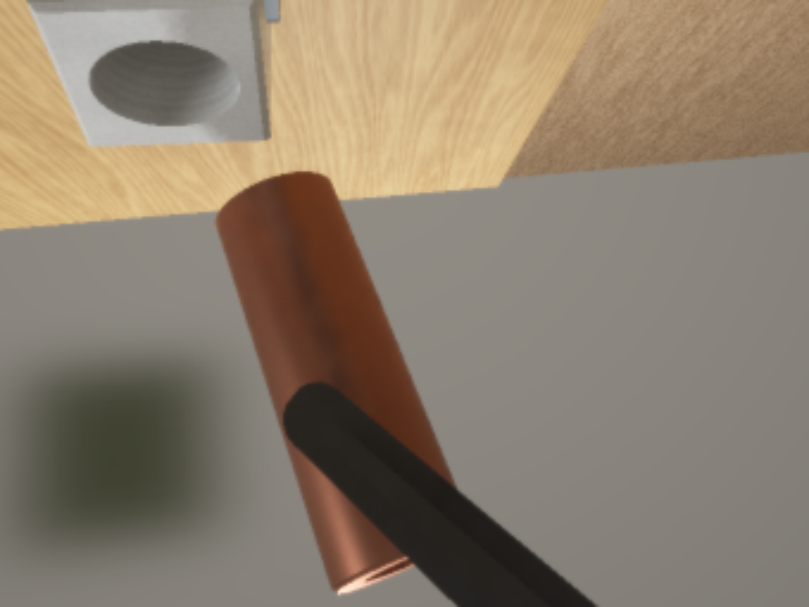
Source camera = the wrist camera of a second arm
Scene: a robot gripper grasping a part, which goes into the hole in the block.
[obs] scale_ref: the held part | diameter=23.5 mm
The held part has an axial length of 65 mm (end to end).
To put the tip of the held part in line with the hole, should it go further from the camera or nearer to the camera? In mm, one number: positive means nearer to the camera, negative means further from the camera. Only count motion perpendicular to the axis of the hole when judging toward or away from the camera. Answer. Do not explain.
+30
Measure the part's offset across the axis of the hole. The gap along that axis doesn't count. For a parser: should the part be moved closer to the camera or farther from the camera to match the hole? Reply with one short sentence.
It should be moved closer to the camera.
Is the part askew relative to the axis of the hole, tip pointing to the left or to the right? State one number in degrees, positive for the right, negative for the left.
-17
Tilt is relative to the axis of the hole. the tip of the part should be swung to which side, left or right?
right
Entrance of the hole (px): (165, 86)
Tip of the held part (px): (275, 206)
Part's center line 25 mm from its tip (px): (318, 326)
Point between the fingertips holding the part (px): (318, 416)
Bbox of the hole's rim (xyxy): [88, 41, 239, 126]
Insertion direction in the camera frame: [-0.05, -0.83, 0.56]
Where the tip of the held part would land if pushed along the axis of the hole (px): (275, 177)
